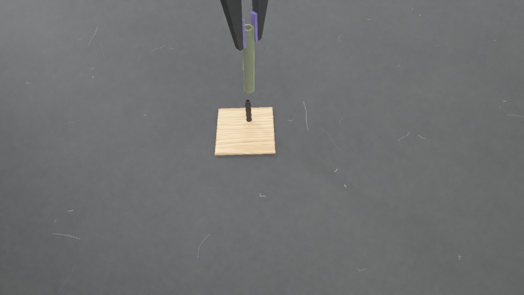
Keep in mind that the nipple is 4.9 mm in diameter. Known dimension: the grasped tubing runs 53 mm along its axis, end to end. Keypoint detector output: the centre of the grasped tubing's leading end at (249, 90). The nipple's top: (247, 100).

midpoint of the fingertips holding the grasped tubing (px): (248, 44)
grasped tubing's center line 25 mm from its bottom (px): (248, 63)
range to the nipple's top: 25.0 cm
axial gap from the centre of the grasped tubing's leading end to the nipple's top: 8.2 mm
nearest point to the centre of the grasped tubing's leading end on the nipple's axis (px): (247, 93)
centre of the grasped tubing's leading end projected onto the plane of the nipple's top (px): (249, 97)

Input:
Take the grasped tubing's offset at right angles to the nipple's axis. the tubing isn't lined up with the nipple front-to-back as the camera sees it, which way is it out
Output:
back, away from the camera

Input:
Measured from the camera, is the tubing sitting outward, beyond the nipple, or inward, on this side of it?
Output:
Outward

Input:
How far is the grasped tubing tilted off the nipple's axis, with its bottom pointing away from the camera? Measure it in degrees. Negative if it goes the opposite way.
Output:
-1
